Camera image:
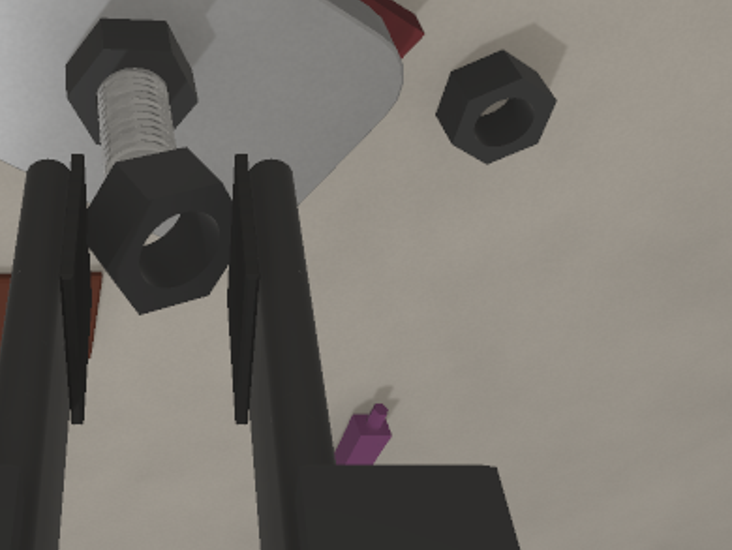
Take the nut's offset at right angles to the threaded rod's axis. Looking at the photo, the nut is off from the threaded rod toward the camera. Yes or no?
Yes
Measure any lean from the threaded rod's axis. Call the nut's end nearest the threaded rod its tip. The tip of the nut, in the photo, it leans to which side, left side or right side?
left
